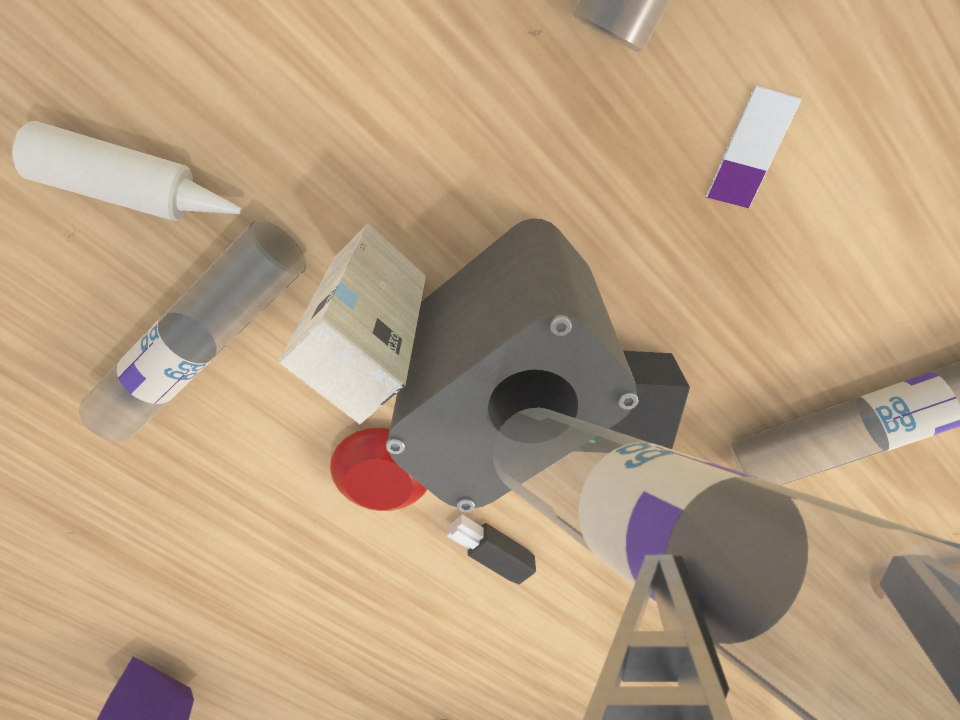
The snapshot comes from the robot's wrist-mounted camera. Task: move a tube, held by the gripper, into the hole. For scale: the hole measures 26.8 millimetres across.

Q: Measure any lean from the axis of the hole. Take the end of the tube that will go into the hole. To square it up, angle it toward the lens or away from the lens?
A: Toward the lens
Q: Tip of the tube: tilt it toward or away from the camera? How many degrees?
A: Toward, 26°
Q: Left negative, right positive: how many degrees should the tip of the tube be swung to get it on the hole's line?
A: 19°
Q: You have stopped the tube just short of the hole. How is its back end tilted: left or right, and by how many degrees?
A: Right, 19°
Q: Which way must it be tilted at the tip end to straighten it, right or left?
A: right
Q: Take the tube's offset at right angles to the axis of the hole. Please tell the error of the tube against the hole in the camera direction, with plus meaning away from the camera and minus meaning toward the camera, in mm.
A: +8 mm
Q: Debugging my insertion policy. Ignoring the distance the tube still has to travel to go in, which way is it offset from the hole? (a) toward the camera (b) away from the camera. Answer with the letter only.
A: b
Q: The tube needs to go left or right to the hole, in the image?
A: Right
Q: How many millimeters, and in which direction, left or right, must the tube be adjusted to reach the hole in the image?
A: 1 mm, right
